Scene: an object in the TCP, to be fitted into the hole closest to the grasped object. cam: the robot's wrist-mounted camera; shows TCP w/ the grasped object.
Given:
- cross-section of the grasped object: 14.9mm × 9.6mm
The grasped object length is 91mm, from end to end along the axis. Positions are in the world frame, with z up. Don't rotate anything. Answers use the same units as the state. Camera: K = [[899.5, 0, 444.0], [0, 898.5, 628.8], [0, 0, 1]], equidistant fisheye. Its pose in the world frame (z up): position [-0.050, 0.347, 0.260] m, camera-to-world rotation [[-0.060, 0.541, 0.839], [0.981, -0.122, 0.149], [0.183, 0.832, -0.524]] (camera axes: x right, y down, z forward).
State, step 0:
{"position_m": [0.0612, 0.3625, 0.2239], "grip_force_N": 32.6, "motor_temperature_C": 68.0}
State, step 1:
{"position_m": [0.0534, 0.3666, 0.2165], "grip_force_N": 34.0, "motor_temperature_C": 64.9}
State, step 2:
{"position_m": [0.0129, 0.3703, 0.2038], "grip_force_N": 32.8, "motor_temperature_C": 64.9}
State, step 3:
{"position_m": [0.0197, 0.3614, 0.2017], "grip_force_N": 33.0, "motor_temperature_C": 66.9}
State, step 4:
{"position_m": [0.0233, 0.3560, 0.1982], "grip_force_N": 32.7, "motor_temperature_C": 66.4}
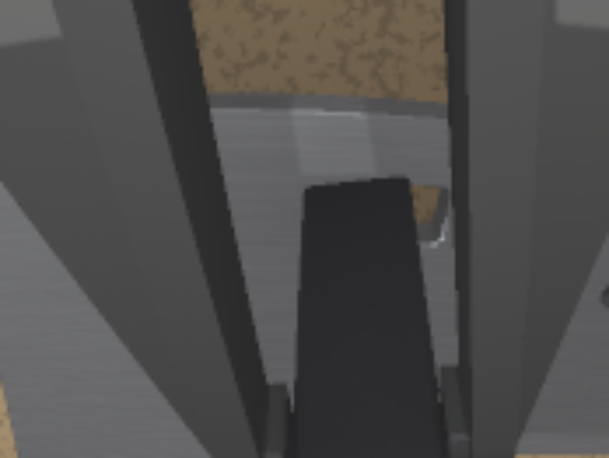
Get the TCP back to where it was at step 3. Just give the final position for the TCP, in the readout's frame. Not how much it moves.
[0.0197, 0.3614, 0.2017]
